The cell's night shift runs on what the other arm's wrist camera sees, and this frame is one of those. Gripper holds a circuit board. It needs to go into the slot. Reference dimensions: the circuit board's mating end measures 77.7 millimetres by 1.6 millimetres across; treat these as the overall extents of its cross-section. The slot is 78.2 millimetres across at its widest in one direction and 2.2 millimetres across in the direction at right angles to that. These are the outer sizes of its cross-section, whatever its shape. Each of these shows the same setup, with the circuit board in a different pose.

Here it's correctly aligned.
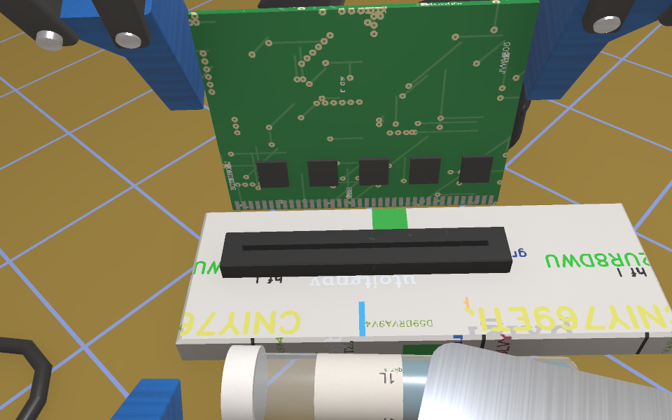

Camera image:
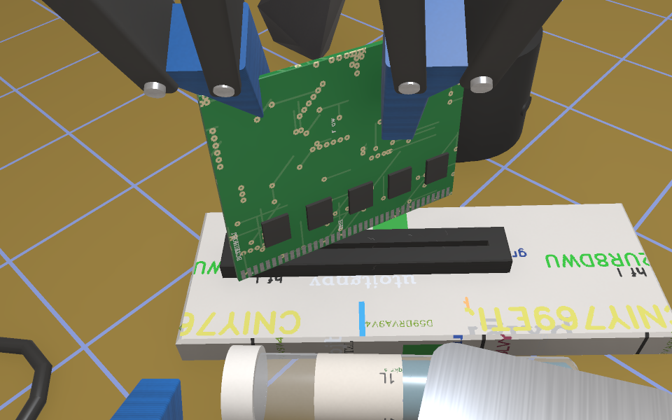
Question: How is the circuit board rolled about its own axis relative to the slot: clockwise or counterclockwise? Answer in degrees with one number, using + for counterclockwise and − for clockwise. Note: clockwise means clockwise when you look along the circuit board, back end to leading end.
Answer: 29.3
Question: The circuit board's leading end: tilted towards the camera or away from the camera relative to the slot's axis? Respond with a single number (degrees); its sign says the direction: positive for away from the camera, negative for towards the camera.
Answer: -4.4
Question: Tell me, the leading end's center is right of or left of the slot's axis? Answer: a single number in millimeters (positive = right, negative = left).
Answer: -3.9
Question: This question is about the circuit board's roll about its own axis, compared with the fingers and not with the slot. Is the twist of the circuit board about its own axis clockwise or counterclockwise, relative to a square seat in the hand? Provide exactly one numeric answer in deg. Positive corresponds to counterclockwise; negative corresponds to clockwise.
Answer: 30.6
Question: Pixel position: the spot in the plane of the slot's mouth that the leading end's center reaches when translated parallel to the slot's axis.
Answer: (351, 237)

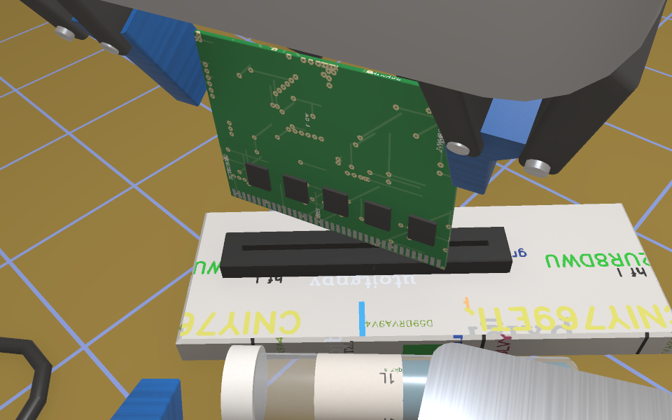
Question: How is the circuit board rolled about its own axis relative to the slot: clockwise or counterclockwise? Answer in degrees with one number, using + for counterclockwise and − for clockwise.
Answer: -26.5
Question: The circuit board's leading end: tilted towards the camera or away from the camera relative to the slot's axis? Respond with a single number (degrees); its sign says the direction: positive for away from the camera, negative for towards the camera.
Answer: 0.0
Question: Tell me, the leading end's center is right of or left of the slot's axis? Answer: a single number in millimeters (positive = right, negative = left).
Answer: -10.3
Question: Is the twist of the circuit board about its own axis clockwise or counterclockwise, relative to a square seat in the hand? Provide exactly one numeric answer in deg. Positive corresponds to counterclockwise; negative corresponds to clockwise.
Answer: 0.0
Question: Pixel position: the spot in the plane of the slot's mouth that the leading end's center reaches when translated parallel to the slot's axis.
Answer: (331, 229)
